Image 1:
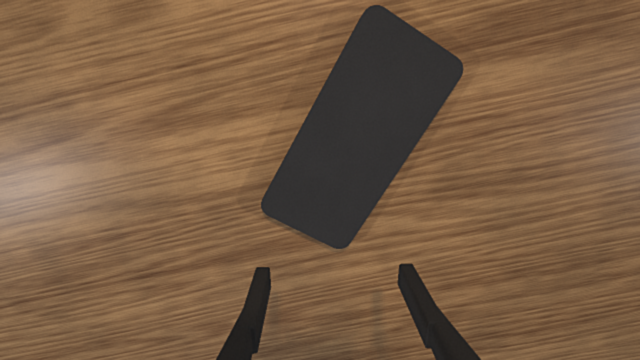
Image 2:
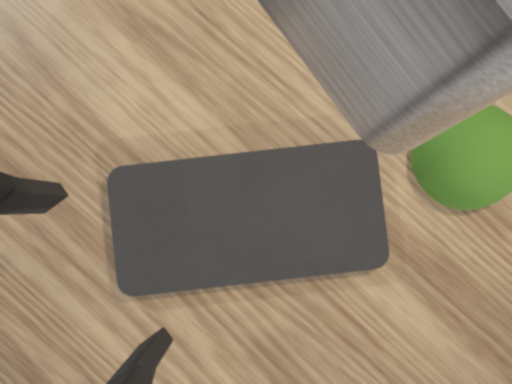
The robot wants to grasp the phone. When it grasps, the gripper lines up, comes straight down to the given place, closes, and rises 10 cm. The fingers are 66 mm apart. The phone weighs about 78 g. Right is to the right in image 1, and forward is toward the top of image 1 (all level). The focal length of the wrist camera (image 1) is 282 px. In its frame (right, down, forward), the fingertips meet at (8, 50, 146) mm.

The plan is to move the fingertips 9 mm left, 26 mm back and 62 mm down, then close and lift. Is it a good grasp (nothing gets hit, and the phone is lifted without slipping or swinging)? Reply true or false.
false

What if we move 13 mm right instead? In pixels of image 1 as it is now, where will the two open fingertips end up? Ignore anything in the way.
(295, 277) and (421, 273)
